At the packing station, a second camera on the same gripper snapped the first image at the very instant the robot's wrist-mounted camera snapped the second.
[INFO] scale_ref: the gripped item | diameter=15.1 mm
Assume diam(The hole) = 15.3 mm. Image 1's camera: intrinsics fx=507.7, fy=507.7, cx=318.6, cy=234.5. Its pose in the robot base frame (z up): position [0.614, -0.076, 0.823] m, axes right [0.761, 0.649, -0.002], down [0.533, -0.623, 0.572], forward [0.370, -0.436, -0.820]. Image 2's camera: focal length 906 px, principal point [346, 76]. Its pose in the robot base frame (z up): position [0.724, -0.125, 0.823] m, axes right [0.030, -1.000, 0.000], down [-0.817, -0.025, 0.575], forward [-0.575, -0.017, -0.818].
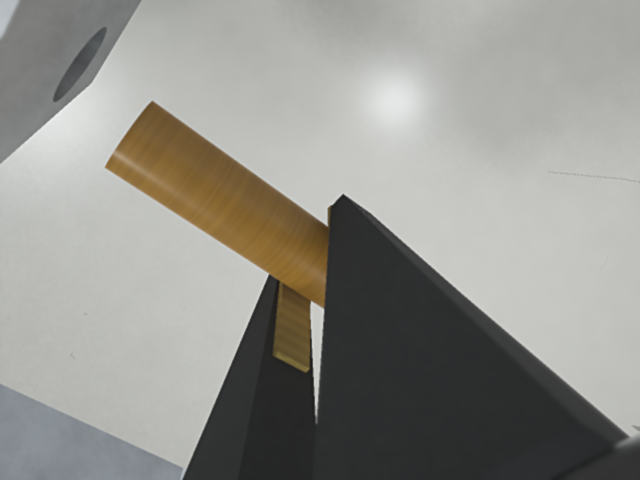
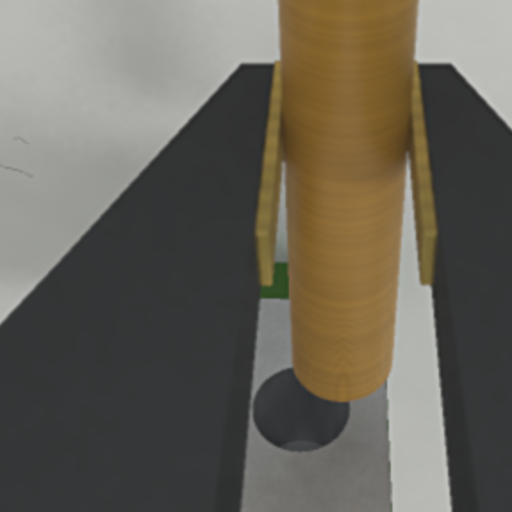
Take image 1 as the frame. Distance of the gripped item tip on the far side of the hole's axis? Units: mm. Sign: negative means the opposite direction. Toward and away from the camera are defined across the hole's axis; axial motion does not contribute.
3
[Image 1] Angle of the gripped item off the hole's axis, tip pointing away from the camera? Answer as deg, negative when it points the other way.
2
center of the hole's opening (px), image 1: [80, 64]
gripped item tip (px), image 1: [128, 134]
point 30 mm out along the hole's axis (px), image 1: [228, 169]
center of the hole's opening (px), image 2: [301, 407]
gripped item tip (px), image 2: [342, 356]
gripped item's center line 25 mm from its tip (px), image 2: [344, 241]
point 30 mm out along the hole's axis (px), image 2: [301, 274]
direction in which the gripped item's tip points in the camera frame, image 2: [-0.01, 0.80, 0.61]
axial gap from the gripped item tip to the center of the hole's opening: 12 mm
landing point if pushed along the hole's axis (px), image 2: [340, 406]
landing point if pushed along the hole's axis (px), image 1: [65, 91]
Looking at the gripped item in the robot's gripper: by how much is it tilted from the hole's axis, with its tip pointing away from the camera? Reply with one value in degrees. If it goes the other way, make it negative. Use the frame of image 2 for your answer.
2
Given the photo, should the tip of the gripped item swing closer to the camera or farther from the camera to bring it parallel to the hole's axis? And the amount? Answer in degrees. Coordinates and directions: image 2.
2 degrees closer
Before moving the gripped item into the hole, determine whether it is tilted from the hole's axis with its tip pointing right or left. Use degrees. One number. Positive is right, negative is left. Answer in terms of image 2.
1
